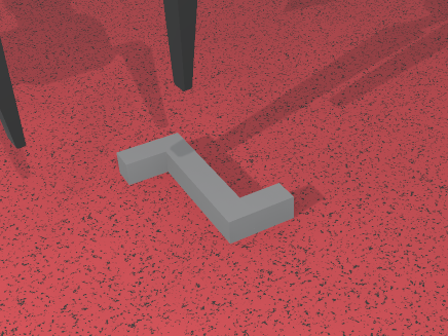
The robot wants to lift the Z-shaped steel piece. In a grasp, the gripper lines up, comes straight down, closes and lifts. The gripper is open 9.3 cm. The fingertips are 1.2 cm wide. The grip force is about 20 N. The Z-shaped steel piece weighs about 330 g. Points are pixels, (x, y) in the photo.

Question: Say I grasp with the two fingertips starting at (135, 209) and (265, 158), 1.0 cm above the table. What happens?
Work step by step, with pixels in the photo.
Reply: Way in: clear.
The fingers overlap it by 0.6 cm from their tips.
Width at the pads: 1.6 cm
Once gripped, the pads press on it head-on.
Weight: about 330 g
Center of mass: (201, 184), 0.1 cm horizontally from the middle of where it's gripped
The pads can hold that.
Answer: It's held firmly, and lifts cleanly.
